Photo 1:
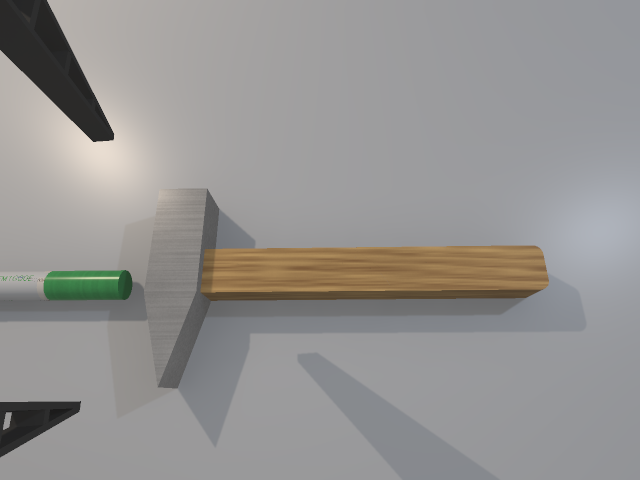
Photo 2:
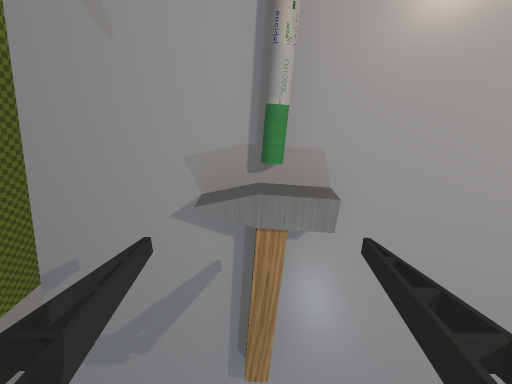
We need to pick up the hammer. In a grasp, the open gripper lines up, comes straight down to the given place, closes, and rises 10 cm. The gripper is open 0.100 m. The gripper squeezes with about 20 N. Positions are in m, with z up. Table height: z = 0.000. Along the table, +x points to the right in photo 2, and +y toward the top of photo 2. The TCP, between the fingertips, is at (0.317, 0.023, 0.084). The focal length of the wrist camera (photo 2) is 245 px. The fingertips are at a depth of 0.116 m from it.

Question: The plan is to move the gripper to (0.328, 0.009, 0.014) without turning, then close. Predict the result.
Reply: It's held firmly, and lifts cleanly.

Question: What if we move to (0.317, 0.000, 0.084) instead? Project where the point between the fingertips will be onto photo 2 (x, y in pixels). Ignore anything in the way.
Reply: (256, 283)

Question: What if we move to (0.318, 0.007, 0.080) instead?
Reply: (258, 267)

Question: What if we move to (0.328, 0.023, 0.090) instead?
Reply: (279, 251)

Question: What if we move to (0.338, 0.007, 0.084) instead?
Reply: (298, 273)

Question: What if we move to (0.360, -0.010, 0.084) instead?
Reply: (338, 298)

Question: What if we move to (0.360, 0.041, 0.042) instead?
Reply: (327, 181)

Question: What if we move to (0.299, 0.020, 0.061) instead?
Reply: (224, 227)

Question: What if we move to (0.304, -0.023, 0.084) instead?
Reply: (232, 318)
